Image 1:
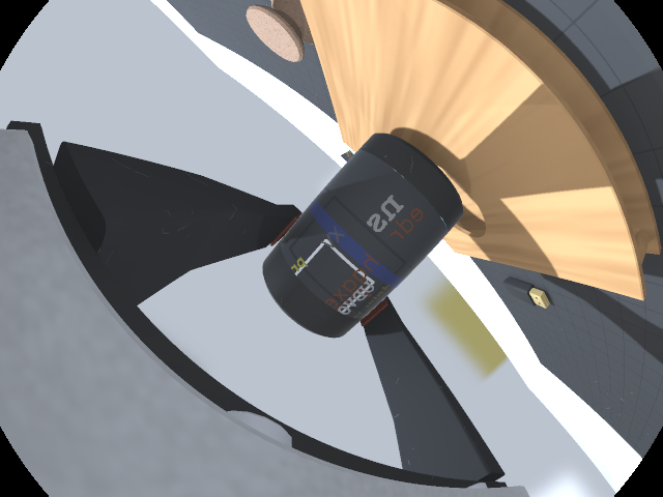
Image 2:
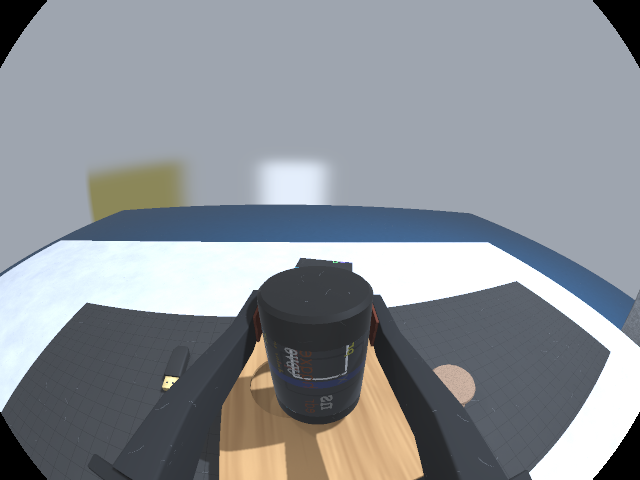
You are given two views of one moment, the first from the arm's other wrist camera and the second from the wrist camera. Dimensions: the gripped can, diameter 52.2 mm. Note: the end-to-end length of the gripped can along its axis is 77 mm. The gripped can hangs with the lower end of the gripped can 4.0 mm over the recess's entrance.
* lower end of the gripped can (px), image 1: (419, 173)
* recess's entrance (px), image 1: (443, 198)
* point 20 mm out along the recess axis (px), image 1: (416, 226)
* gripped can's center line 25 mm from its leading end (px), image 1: (381, 214)
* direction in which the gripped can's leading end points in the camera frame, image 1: [0.66, -0.72, -0.22]
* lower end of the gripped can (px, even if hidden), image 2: (318, 391)
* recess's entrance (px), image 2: (290, 383)
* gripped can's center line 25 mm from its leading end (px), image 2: (317, 366)
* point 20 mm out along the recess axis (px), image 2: (288, 366)
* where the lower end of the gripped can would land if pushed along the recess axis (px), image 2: (318, 394)
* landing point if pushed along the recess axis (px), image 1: (425, 167)

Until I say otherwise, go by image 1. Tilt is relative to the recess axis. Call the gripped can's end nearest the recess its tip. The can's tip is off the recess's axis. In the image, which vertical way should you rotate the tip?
Down

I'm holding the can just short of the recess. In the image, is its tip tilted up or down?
Up

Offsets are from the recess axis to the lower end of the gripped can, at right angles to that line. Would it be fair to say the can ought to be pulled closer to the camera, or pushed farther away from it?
pushed

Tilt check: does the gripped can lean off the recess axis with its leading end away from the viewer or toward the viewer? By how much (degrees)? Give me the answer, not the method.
5 degrees toward

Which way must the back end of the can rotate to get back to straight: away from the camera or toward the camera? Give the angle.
Toward the camera, 5°

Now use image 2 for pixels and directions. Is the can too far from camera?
No

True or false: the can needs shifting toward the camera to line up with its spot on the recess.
False

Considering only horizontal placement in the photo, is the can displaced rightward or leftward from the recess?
It's displaced rightward.

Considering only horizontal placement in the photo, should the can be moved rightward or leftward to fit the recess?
It should be moved leftward.
